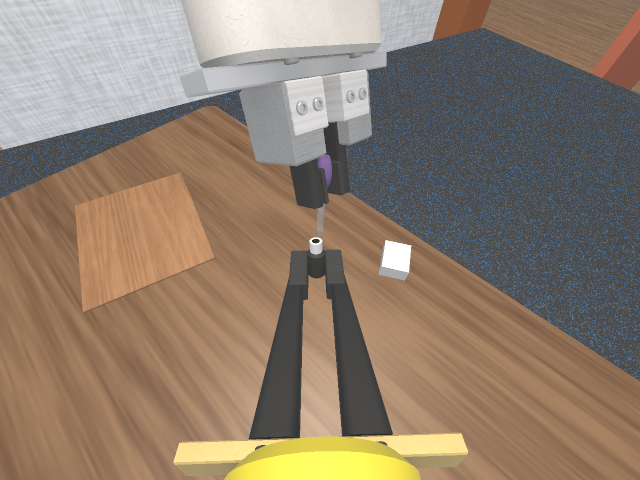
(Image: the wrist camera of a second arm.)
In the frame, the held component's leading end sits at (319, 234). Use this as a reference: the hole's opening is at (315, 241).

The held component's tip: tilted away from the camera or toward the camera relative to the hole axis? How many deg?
Away, 2°
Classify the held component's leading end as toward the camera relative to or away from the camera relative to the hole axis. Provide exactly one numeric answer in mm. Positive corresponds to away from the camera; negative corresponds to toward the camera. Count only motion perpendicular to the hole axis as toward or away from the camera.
-3.3
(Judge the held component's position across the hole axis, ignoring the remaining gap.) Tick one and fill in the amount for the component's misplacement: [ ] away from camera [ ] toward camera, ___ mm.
Toward camera, 3.3 mm
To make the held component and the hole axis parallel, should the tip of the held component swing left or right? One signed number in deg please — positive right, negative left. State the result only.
4
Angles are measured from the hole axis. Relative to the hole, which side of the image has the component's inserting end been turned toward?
Left
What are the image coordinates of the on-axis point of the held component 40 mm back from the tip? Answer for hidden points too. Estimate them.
(324, 159)
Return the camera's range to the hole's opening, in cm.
15.4 cm
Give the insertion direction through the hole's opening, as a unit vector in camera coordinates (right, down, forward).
[0.02, 0.82, 0.58]
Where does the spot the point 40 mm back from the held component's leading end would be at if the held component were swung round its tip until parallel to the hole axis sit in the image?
(317, 158)
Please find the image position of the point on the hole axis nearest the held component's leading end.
(315, 231)
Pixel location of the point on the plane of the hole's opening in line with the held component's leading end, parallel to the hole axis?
(319, 244)
